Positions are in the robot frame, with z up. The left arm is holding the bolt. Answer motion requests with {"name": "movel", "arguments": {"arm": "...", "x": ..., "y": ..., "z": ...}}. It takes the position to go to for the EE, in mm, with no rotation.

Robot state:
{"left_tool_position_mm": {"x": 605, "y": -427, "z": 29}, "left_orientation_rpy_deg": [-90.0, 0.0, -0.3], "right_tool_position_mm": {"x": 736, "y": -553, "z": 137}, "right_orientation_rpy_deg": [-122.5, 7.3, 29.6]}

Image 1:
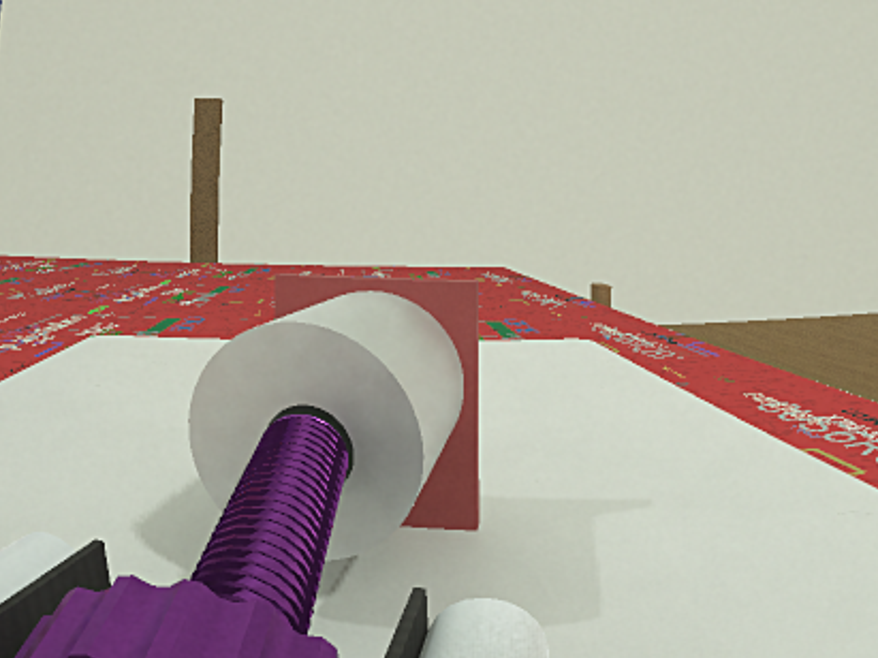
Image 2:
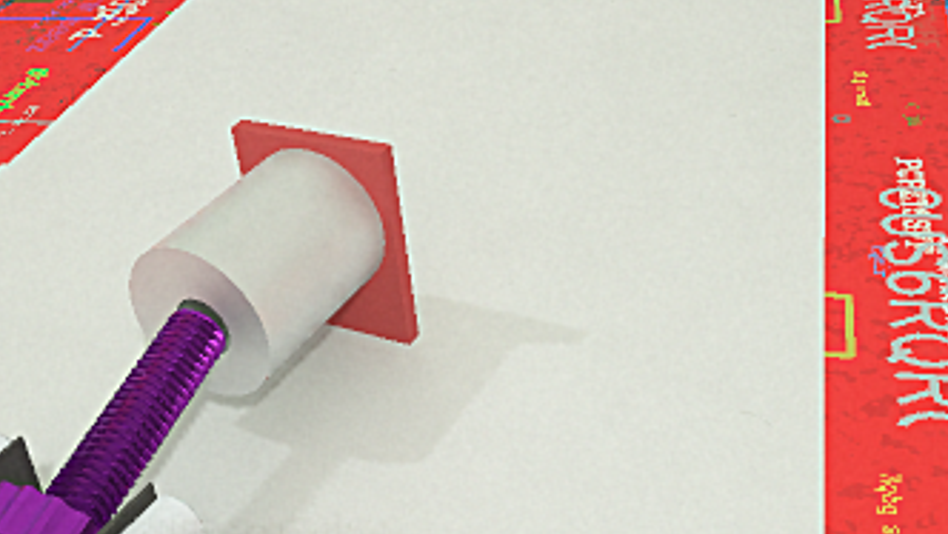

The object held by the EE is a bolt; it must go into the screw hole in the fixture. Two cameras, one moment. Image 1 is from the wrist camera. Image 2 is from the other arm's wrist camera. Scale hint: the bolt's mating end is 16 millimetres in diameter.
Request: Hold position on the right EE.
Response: {"name": "movel", "arguments": {"arm": "right", "x": 736, "y": -553, "z": 137}}
